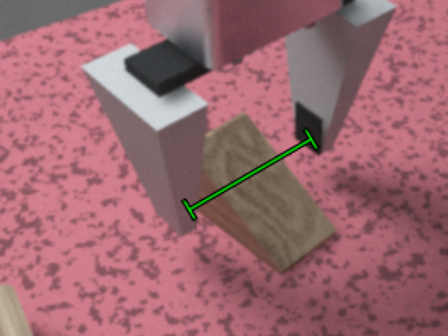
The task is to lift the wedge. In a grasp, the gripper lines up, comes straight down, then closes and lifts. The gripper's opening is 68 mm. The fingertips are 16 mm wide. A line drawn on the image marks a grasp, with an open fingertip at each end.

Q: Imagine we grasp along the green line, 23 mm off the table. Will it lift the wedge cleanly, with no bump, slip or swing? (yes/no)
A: yes
